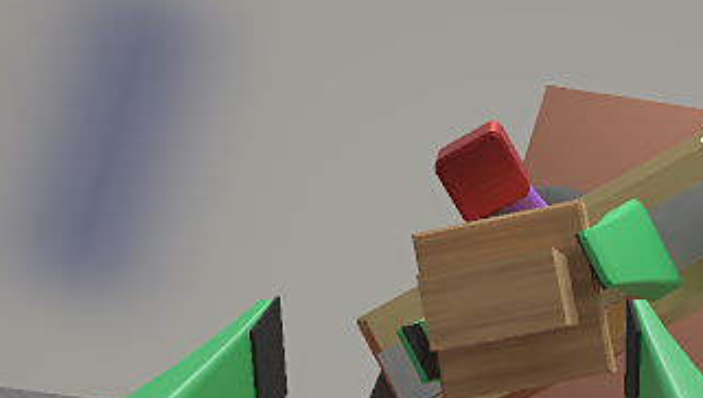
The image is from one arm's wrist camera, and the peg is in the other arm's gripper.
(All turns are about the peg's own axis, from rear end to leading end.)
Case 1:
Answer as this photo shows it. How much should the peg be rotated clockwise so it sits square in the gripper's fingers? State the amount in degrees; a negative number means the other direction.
-16
